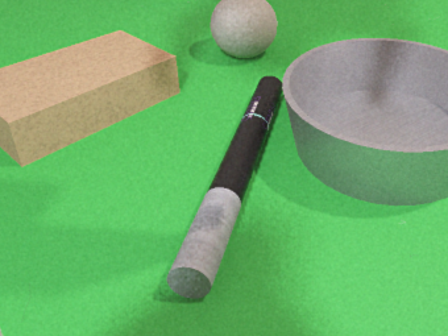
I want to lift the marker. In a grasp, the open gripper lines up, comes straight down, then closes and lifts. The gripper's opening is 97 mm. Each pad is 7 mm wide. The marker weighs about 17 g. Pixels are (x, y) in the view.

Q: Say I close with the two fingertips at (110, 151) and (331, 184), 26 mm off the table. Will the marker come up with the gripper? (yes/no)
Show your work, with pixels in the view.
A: Way in: clear.
Between the pads: nothing. They close 10 mm short of it.
Answer: no
